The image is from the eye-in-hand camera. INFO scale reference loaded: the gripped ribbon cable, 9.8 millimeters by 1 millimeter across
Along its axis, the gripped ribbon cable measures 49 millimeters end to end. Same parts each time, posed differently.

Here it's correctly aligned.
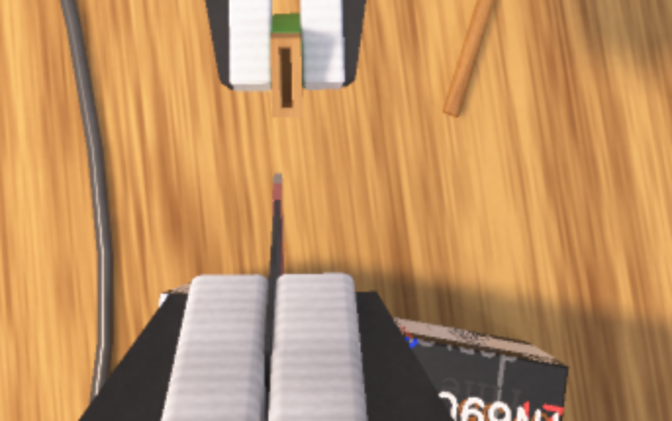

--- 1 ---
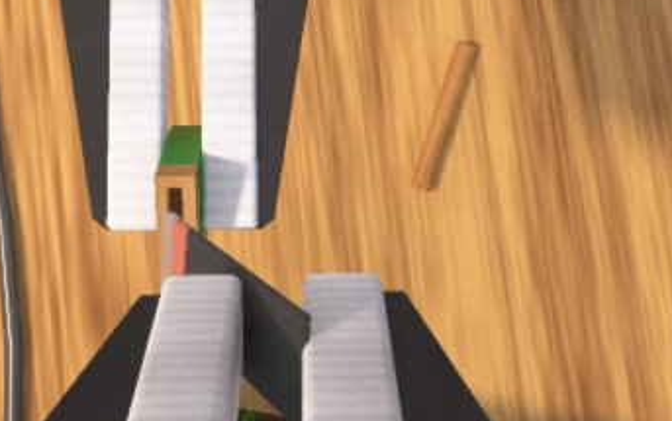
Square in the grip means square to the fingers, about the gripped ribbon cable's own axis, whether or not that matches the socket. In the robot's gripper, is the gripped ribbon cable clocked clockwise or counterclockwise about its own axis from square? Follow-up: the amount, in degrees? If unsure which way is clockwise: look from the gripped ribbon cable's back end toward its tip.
5.1 degrees clockwise
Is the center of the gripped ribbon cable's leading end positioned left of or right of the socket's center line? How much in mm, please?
0.4 mm left
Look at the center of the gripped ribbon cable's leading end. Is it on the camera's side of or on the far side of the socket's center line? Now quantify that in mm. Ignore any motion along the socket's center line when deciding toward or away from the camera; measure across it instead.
1.4 mm to the camera's side
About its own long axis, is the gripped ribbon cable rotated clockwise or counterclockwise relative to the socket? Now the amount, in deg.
6.4 degrees clockwise
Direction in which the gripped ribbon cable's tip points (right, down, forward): [-0.30, 0.00, 0.95]

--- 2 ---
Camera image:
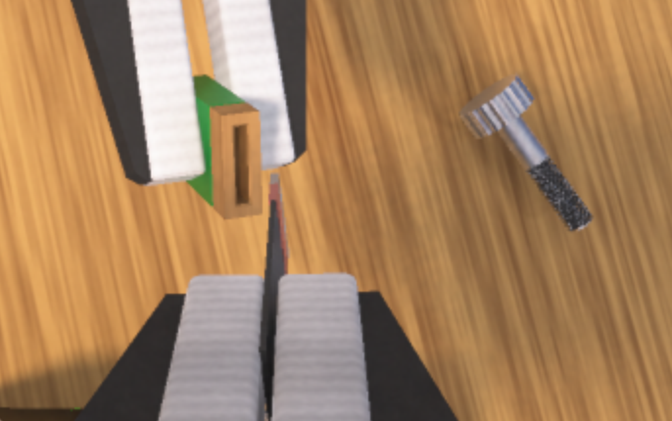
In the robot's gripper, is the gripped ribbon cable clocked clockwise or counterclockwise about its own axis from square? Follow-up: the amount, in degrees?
5.5 degrees counterclockwise
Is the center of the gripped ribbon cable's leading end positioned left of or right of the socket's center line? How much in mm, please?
0.0 mm
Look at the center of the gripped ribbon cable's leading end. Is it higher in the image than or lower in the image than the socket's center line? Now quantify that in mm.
1.9 mm lower
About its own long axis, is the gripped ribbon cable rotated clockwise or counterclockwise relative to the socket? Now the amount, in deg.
5.5 degrees counterclockwise
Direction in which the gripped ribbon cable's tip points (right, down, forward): [0.04, -0.15, 0.99]

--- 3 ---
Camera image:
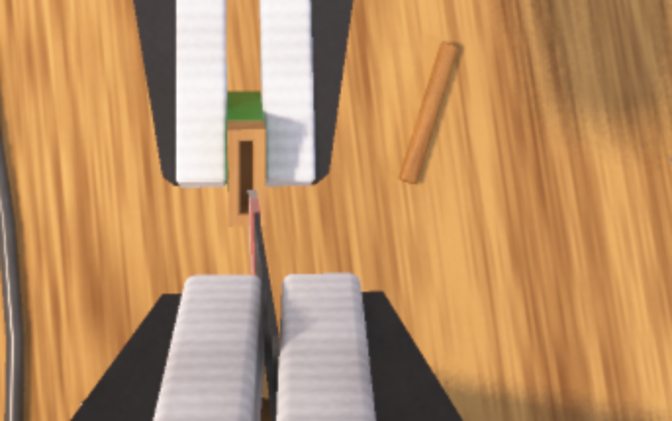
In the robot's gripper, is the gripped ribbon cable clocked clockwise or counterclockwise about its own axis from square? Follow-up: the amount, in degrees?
0.2 degrees counterclockwise
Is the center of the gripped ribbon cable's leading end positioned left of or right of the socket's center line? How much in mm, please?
0.4 mm right
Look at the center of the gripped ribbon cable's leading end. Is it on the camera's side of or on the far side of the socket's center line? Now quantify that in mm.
1.4 mm to the camera's side
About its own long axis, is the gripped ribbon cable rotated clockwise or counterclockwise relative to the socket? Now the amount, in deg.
1.4 degrees counterclockwise
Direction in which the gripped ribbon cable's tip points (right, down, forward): [-0.04, -0.08, 1.00]

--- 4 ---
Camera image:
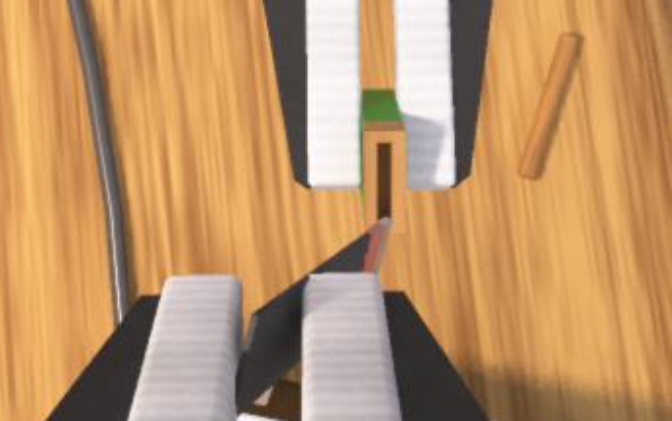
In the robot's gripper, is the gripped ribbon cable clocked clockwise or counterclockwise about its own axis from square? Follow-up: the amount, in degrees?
16.5 degrees clockwise
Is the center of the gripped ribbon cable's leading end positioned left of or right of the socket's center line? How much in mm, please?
2.4 mm left
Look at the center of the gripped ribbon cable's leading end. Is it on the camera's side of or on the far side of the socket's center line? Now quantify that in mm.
2.9 mm to the far side
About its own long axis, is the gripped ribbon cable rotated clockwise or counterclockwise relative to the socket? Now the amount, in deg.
14.2 degrees clockwise
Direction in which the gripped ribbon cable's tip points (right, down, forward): [0.33, 0.01, 0.94]

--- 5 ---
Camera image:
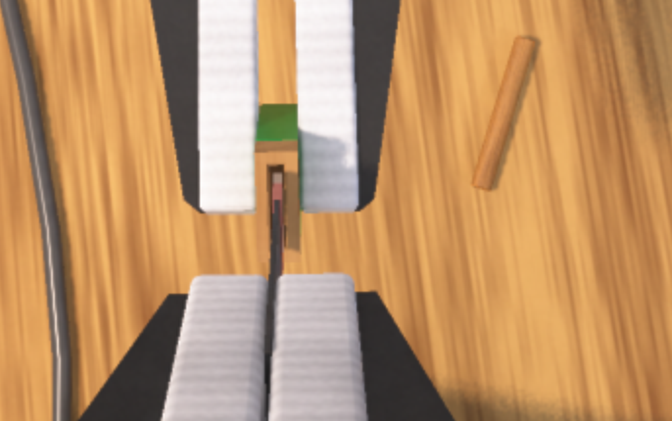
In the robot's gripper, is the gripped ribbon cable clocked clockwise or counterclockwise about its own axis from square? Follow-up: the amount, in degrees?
0.0 degrees
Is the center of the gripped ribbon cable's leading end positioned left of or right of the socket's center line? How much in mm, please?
0.2 mm right
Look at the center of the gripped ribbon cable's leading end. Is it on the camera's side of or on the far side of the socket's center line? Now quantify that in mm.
0.0 mm
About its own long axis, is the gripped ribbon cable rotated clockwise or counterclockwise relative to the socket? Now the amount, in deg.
0.0 degrees
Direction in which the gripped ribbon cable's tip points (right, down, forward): [0.04, -0.15, 0.99]

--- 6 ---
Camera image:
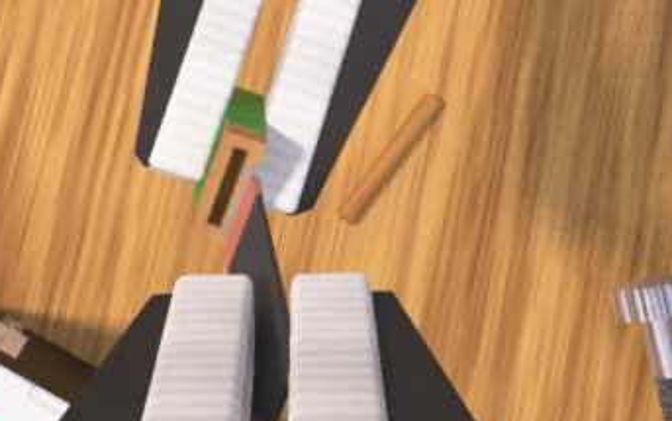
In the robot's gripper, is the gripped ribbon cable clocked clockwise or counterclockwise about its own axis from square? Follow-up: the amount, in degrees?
21.8 degrees clockwise
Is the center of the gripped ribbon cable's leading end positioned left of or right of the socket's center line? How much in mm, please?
1.4 mm right
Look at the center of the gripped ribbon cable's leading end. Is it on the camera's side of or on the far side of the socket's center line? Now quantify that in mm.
0.7 mm to the camera's side
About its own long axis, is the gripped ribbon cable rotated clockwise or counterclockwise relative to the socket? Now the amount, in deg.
0.3 degrees clockwise
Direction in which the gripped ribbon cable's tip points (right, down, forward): [-0.08, -0.19, 0.98]

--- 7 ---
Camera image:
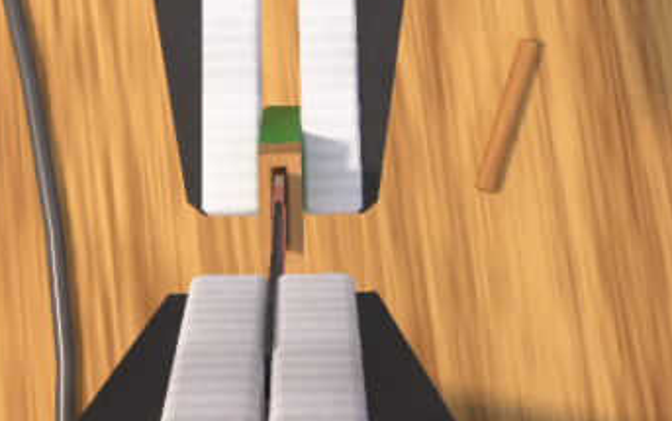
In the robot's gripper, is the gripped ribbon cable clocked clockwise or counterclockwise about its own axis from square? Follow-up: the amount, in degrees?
0.0 degrees
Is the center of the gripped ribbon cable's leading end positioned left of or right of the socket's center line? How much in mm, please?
0.0 mm
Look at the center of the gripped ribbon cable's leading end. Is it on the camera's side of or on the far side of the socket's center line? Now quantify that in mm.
0.0 mm
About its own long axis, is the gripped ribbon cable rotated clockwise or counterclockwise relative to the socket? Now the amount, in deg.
0.0 degrees
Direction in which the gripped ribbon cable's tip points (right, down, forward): [0.04, -0.14, 0.99]
